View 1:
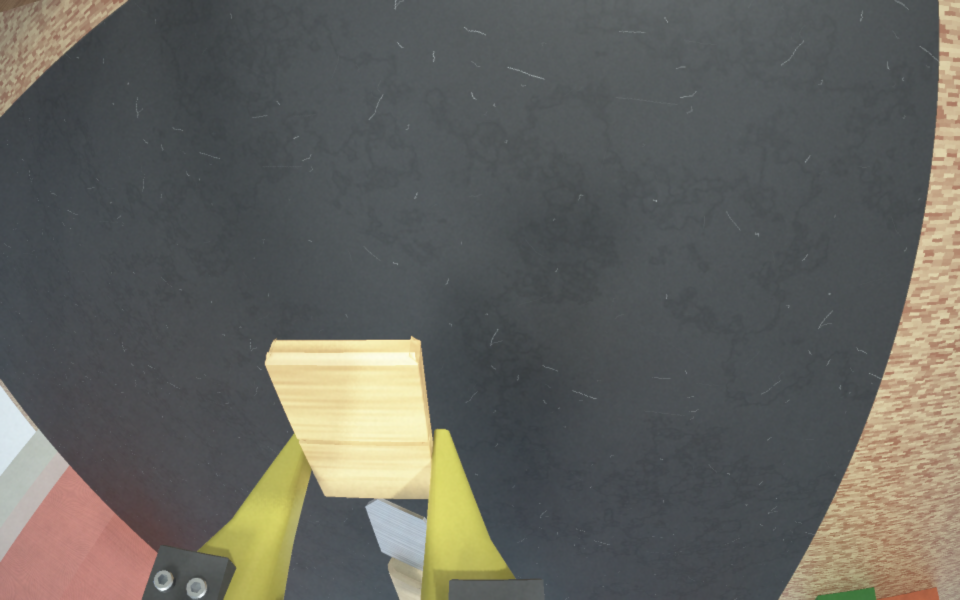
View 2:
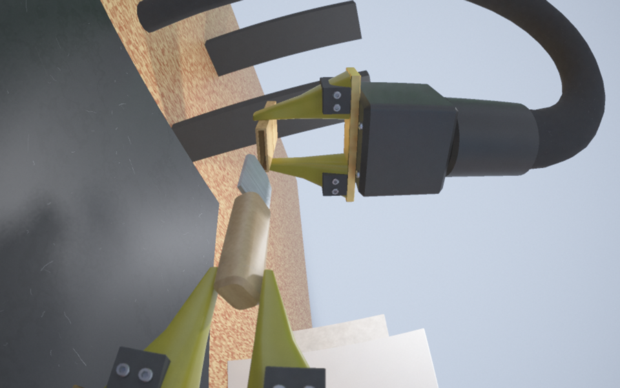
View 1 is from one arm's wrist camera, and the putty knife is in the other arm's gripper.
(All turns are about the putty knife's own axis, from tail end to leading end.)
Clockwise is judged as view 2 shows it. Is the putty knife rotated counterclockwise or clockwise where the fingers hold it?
counterclockwise

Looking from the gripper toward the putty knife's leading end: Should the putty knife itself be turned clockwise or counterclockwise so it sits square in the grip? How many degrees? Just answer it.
clockwise, 26°

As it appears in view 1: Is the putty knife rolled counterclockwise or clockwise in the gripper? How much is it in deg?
clockwise, 26°
